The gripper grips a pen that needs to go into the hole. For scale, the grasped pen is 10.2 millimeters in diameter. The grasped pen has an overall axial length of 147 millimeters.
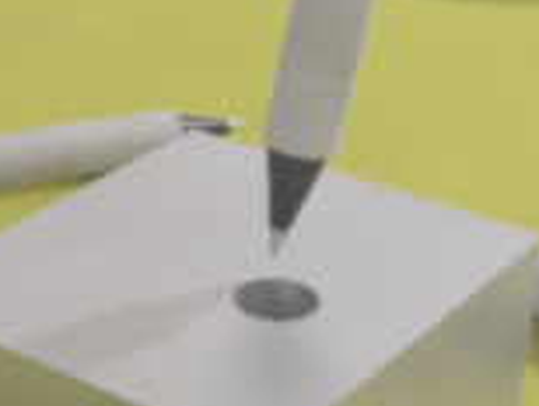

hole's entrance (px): (276, 299)
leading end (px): (272, 253)
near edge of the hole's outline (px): (275, 321)
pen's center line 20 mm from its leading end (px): (306, 112)
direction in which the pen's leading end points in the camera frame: [-0.17, 0.90, 0.41]
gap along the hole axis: 3.0 mm
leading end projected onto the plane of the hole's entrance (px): (271, 273)
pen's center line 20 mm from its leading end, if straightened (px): (280, 114)
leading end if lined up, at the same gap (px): (277, 279)
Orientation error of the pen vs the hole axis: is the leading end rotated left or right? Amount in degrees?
10 deg left
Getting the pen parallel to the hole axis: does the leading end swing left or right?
right
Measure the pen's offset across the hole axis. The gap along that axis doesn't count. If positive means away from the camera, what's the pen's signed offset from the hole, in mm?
+7.1 mm
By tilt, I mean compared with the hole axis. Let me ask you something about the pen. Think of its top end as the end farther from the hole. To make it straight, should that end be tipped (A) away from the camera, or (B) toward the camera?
B
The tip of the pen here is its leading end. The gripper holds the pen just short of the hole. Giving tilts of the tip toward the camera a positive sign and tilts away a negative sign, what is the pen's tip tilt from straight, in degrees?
+6°
